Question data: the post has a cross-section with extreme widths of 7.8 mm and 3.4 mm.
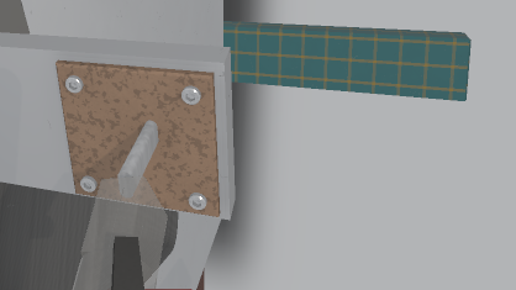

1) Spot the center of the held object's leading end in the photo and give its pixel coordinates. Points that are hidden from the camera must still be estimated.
x=135, y=197
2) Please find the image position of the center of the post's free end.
x=125, y=185
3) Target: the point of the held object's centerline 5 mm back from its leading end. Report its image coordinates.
x=130, y=216
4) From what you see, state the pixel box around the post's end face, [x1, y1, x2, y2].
[117, 171, 133, 198]
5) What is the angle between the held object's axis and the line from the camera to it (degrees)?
56
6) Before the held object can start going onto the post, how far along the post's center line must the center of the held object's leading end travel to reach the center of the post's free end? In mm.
4 mm
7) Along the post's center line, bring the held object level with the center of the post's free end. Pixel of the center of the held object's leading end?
x=139, y=187
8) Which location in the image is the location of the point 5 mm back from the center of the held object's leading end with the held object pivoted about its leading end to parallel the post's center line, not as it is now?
x=128, y=212
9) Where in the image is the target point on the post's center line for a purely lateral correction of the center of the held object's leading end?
x=120, y=194
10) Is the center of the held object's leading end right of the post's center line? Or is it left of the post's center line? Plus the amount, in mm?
3 mm right
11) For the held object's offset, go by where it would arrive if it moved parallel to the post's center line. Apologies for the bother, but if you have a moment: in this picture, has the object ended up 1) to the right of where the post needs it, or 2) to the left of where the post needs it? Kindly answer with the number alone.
1
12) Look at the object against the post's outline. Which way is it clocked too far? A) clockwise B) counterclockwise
B
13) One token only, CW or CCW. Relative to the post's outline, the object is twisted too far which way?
CCW
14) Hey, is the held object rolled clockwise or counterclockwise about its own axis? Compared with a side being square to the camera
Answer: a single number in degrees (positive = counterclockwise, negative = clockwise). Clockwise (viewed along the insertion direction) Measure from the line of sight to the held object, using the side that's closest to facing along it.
+30
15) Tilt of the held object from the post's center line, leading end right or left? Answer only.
Left
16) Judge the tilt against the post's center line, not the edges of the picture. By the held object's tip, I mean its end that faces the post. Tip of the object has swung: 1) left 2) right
1
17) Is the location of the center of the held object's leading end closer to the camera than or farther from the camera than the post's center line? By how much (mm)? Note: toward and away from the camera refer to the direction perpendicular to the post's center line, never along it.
1 mm closer
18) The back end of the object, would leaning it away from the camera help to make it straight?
No
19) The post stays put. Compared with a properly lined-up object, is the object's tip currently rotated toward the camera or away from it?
The tip is rotated 11° toward the camera.
